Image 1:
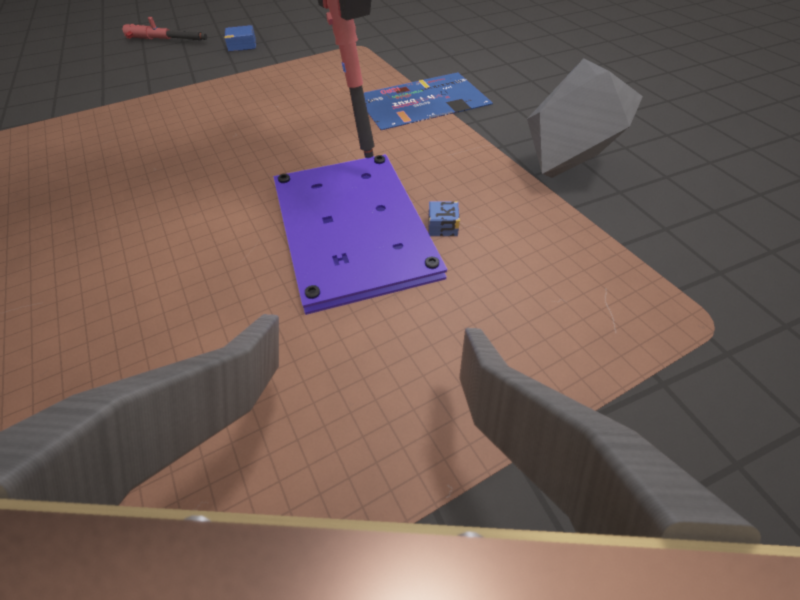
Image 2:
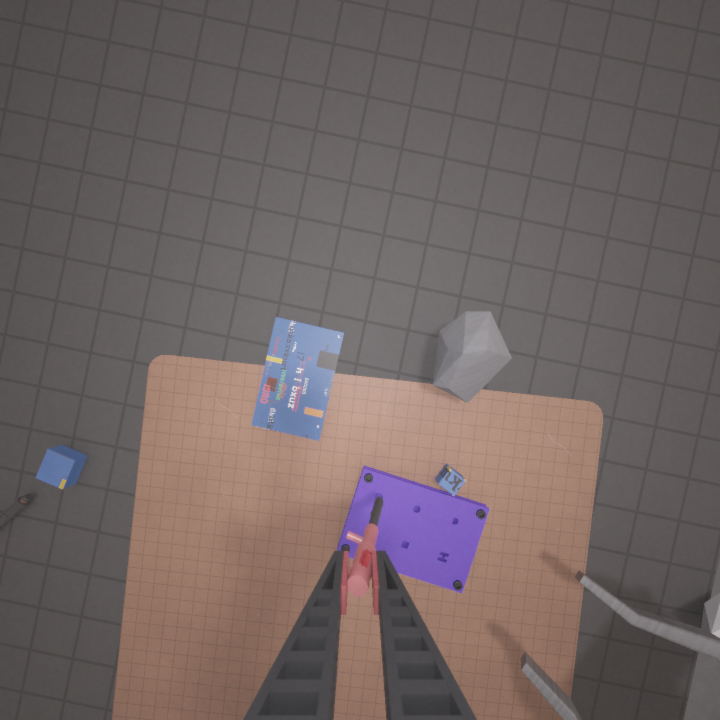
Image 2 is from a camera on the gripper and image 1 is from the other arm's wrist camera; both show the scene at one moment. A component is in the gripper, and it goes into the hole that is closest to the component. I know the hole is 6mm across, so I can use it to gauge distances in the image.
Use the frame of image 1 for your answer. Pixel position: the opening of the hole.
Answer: (366, 176)
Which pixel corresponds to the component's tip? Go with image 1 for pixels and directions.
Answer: (369, 156)
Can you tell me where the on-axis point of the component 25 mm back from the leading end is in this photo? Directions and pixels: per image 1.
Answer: (360, 110)
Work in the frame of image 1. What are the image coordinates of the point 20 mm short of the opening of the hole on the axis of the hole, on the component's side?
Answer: (363, 144)
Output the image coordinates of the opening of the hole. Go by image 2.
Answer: (378, 496)
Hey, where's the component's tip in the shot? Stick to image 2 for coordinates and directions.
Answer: (379, 499)
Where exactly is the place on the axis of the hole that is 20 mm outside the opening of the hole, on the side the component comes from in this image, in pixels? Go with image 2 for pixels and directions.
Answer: (380, 510)
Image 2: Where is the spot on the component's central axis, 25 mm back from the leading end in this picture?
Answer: (374, 518)
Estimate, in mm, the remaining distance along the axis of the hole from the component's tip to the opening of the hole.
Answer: 11 mm
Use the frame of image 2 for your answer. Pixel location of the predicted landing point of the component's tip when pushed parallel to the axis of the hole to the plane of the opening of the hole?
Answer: (378, 492)
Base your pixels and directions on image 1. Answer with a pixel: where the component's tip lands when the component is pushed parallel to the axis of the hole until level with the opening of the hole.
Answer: (370, 173)
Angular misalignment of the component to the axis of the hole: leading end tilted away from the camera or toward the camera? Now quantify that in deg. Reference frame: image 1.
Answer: toward, 9°
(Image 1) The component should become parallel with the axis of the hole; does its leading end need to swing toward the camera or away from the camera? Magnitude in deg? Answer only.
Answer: away, 9°
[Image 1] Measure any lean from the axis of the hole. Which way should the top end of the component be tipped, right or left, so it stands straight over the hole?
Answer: It should be tipped right.
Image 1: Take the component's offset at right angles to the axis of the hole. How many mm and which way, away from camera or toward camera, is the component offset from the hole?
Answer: 2 mm away from the camera.
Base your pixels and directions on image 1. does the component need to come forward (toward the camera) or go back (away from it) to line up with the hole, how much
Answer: forward, 2 mm
